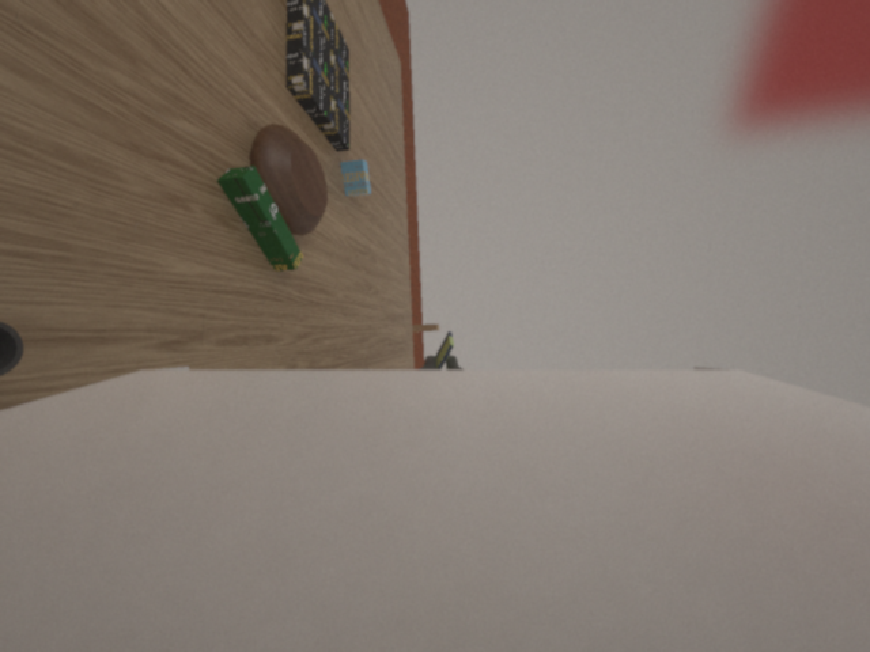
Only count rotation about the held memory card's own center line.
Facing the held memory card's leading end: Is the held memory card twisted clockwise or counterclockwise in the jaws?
Counterclockwise
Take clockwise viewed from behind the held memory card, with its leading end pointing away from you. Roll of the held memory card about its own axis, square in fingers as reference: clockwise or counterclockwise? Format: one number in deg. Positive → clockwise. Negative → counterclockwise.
27
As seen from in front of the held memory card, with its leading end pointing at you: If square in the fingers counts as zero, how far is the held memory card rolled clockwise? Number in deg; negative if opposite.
-27
